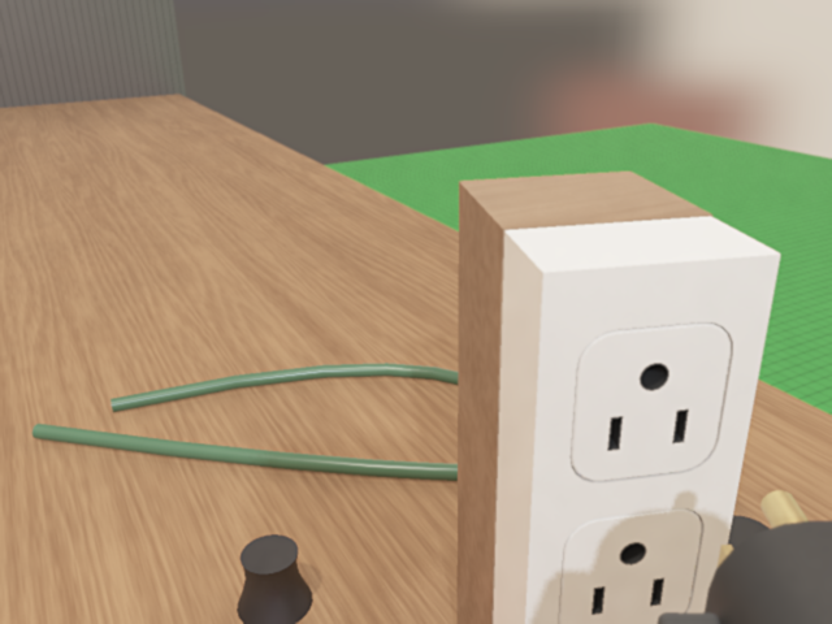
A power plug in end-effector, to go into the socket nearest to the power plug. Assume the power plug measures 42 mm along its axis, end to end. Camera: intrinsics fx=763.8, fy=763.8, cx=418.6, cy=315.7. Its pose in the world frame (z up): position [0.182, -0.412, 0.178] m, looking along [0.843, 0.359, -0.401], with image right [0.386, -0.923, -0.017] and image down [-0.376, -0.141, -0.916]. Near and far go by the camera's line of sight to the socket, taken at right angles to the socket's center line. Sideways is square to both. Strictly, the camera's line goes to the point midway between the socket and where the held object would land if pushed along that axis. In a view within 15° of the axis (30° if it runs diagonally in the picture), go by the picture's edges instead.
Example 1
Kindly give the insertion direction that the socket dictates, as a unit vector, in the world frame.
[0.84, 0.54, 0.00]
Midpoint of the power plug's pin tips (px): (769, 533)
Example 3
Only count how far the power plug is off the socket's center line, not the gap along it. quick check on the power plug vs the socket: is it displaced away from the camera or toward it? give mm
away from the camera, 9.9 mm
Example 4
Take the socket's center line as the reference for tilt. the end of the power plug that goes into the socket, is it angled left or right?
right
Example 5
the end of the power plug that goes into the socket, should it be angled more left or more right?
left
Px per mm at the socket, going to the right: 5.6
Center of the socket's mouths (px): (650, 405)
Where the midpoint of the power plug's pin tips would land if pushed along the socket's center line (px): (681, 435)
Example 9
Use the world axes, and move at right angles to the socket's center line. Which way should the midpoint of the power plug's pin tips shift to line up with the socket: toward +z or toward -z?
+z
